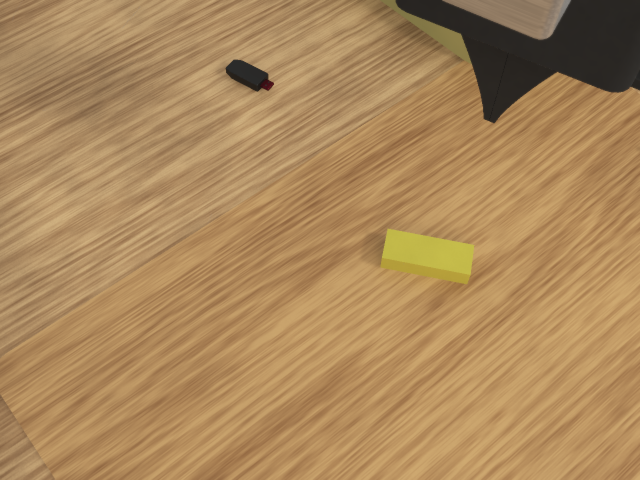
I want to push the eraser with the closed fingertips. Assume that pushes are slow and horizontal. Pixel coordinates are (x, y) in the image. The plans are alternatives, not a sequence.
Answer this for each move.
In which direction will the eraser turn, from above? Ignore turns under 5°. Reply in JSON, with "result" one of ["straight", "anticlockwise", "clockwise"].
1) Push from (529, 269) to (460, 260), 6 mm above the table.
{"result": "straight"}
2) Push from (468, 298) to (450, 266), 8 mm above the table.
{"result": "anticlockwise"}
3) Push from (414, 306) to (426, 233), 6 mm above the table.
{"result": "clockwise"}
